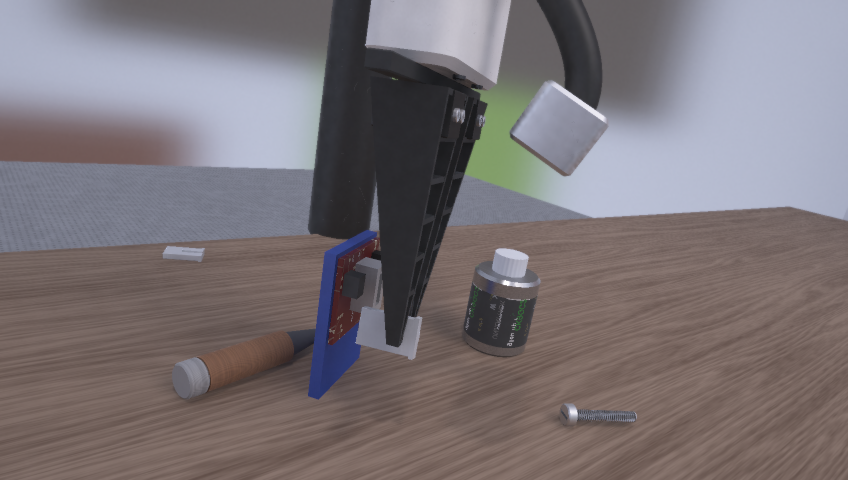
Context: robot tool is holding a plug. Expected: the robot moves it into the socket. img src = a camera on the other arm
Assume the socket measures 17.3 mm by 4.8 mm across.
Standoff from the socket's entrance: 3.8 mm
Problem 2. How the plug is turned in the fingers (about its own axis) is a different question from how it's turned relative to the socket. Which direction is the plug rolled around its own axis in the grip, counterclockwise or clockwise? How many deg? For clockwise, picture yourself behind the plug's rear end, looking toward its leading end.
Clockwise, 9°
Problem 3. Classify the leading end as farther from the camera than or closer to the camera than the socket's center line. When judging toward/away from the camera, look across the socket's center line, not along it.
Closer
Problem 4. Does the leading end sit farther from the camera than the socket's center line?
No
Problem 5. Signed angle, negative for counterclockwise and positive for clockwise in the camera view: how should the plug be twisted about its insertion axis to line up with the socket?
-13°
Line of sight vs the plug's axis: 71°
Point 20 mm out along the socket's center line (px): (416, 299)
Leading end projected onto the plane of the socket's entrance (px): (352, 322)
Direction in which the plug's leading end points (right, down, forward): [-0.95, -0.18, 0.26]
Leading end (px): (360, 324)
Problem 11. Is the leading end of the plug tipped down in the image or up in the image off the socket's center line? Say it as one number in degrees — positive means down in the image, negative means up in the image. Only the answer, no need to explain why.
3
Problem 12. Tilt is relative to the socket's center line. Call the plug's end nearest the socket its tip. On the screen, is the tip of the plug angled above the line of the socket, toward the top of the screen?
No
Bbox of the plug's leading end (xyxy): [355, 305, 365, 343]
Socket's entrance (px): (379, 289)
